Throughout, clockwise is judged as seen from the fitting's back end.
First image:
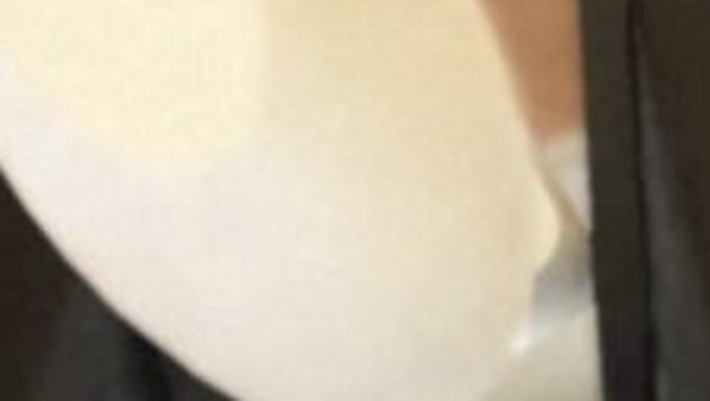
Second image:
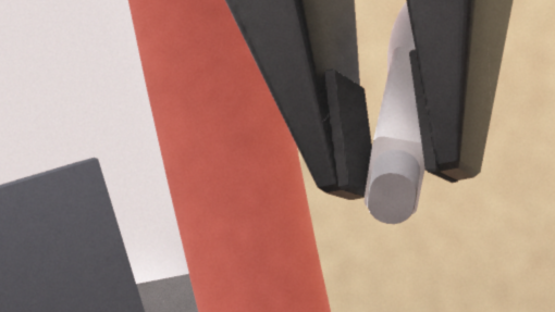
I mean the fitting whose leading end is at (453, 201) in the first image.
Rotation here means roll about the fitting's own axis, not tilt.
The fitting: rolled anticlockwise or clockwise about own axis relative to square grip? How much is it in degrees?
26° anticlockwise
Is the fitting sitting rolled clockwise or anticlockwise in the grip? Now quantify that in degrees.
26° anticlockwise
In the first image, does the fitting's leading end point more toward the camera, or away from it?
away
